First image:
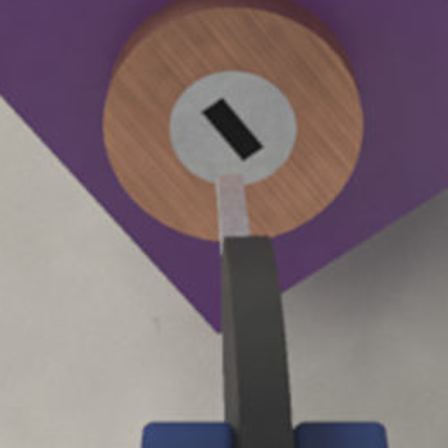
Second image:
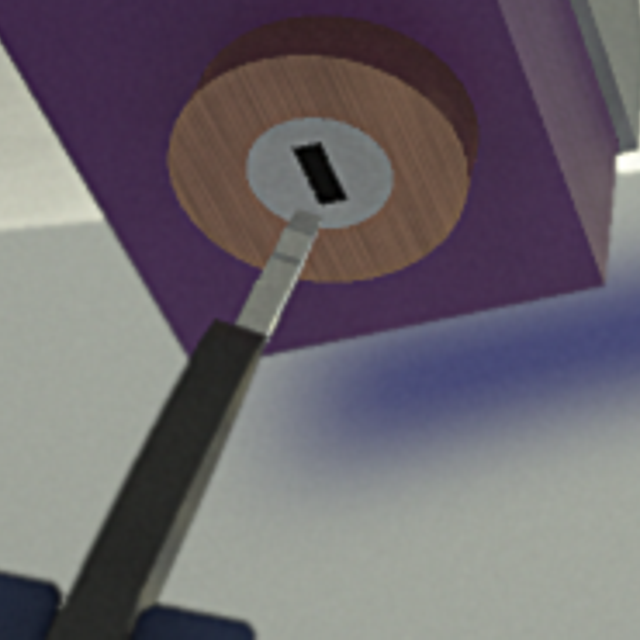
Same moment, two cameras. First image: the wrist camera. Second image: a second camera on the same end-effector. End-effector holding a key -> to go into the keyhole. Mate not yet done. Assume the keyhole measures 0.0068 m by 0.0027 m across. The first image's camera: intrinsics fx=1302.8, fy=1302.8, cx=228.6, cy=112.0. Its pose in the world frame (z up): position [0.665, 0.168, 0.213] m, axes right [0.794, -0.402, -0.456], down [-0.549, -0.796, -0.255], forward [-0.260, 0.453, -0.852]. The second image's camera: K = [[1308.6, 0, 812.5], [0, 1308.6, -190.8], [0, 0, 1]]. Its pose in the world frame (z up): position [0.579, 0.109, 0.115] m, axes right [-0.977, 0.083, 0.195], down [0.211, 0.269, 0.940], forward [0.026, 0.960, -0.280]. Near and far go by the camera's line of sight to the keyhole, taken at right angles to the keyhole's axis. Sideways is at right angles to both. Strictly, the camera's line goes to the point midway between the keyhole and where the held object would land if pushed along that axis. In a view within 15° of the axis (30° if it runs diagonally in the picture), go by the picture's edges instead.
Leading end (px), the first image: (228, 185)
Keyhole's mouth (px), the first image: (232, 129)
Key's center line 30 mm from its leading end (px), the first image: (251, 410)
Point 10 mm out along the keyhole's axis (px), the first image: (232, 176)
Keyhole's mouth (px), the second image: (320, 174)
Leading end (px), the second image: (306, 221)
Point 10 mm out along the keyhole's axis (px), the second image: (286, 259)
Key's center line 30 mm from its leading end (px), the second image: (148, 538)
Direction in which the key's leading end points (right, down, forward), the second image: [-0.05, -0.33, 0.94]
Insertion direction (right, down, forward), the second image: [-0.07, -0.43, 0.90]
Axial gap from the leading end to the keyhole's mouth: 8 mm
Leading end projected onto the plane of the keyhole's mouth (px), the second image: (331, 157)
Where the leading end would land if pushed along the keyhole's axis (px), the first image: (229, 148)

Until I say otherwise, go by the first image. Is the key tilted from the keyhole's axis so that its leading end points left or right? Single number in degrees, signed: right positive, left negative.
-4

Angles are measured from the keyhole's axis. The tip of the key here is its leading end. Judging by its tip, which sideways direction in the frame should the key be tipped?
Right

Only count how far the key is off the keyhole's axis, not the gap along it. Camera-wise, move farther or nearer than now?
Nearer

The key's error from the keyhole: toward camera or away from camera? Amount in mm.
Away from camera, 2 mm.

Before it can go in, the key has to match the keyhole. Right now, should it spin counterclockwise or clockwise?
counterclockwise

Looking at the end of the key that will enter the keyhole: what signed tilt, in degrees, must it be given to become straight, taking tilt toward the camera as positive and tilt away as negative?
-5°

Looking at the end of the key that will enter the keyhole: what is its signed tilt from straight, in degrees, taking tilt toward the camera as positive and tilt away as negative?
5°

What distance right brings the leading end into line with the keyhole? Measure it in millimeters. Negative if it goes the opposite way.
0
